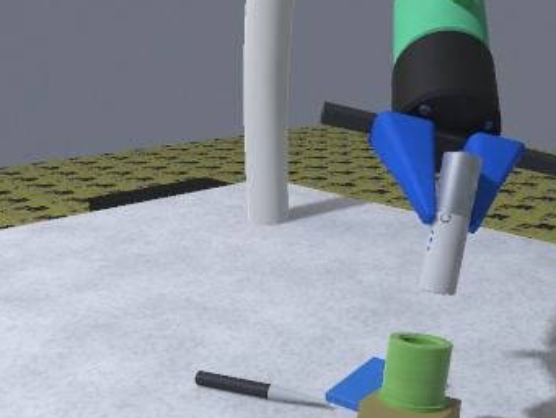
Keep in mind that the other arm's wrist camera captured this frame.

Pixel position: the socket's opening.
x=420, y=339

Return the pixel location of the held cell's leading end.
x=436, y=291

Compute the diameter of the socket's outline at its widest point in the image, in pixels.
39 px

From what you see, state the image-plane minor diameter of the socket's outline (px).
8 px

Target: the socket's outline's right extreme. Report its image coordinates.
x=440, y=342

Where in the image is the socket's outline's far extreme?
x=421, y=335

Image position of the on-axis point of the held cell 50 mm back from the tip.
x=457, y=187

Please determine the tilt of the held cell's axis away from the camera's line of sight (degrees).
85°

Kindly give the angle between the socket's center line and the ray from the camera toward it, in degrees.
78°

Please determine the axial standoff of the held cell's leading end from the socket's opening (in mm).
25 mm

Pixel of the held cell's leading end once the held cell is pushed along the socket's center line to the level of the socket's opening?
x=429, y=340

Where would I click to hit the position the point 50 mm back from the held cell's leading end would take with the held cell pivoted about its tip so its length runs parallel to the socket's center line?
x=451, y=186

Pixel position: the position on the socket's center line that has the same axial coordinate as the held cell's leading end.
x=428, y=291

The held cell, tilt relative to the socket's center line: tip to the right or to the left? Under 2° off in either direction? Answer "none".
Left

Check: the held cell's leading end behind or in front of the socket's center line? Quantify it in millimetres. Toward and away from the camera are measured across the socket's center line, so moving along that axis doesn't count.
Can't tell exactly from this view: somewhere between 5 mm in front and 12 mm behind. A closer look or another angle would help.

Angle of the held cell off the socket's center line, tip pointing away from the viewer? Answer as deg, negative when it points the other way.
-2
